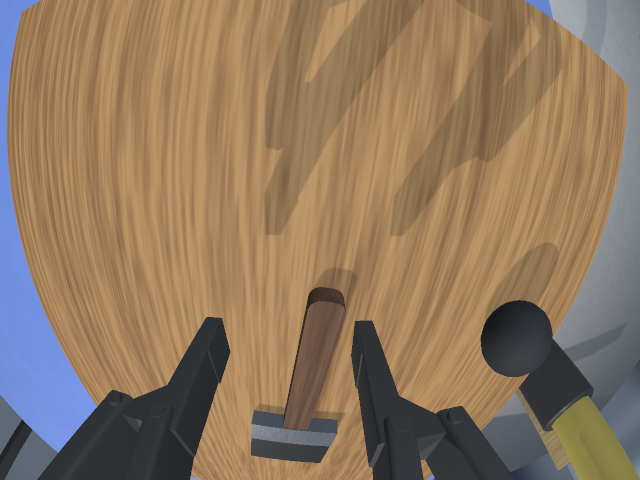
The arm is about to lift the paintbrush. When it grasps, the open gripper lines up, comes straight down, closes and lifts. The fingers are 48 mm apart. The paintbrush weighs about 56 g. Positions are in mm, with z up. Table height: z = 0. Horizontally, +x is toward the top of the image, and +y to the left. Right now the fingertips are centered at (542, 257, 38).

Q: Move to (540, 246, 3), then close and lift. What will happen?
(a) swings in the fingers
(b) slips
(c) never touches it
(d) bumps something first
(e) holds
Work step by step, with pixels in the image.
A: Open fingertips: (266, 290) and (365, 290)
Their height above the table: 3 mm
Way in: clear.
The fingers overlap it by 9 mm from their tips.
Width at the pads: 18 mm
Once gripped, the pads press on it head-on.
Weight: about 56 g
Center of mass: (295, 423), 119 mm horizontally from the middle of where it's gripped
The pads can hold that.
Answer: e
